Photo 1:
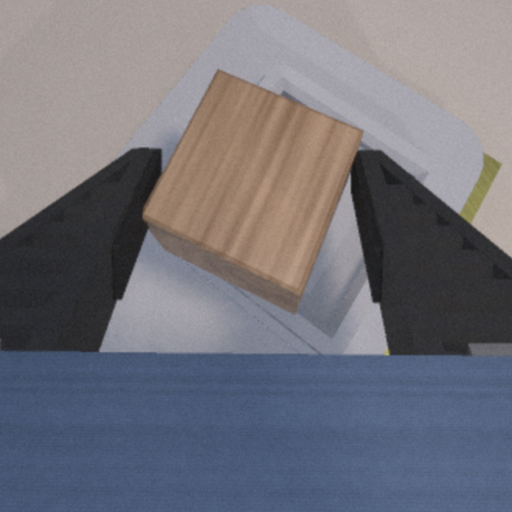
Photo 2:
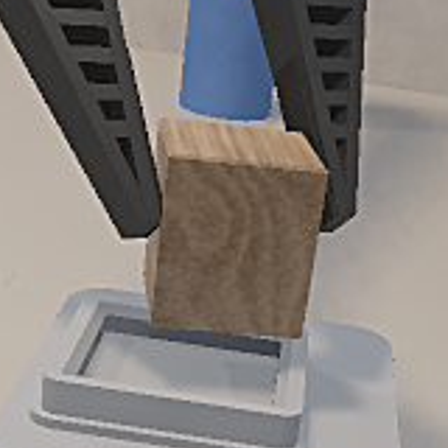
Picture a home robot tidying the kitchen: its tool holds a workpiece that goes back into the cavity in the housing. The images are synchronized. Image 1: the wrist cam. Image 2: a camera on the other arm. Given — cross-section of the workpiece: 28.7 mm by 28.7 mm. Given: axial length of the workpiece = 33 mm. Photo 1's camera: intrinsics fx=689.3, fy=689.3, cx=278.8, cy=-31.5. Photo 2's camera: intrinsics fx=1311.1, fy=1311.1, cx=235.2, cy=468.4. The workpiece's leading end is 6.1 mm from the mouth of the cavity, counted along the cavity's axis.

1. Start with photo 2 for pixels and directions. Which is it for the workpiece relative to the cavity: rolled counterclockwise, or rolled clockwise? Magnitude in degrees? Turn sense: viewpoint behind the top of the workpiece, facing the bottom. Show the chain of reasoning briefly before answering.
Across its bottom, its midline runs from x=149, y=301 to x=287, y=313
Matched to the cavity, that would run from x=150, y=297 to x=287, y=317
So it's rolled about 11° counterclockwise
So: 11° counterclockwise
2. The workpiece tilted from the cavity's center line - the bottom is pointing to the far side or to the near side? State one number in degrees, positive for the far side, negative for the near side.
0
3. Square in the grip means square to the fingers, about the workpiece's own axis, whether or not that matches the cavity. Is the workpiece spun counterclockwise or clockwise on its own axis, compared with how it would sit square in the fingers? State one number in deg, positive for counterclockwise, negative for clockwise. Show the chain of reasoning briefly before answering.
Across its bottom, its midline runs from x=149, y=301 to x=287, y=313
Square in the fingers, that would run from x=157, y=311 to x=277, y=303
So it's rolled about 24° clockwise
So: -24
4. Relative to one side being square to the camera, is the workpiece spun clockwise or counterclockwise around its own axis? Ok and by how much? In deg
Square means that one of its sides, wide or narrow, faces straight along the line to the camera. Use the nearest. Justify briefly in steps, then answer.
Across its bottom, its midline runs from x=149, y=301 to x=287, y=313
Square to the camera, that would run from x=149, y=298 to x=287, y=316
So it's rolled about 8° counterclockwise
So: 8° counterclockwise
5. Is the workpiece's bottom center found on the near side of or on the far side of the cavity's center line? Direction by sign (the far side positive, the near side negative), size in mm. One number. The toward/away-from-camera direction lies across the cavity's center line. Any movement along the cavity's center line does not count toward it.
9.7
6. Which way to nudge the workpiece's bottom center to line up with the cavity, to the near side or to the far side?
Near side
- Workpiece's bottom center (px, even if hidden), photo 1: x=259, y=214
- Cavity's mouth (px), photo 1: x=304, y=195
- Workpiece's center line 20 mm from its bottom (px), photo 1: x=256, y=190
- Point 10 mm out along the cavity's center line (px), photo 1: x=305, y=183
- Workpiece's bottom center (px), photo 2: x=219, y=307
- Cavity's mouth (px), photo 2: x=185, y=350
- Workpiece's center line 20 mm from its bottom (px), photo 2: x=231, y=208
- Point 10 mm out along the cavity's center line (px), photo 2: x=191, y=301
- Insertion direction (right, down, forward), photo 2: [-0.13, 0.89, 0.44]
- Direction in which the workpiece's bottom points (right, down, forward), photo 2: [-0.13, 0.89, 0.44]
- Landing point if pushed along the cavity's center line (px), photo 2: x=215, y=336
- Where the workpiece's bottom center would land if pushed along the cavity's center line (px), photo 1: x=260, y=220
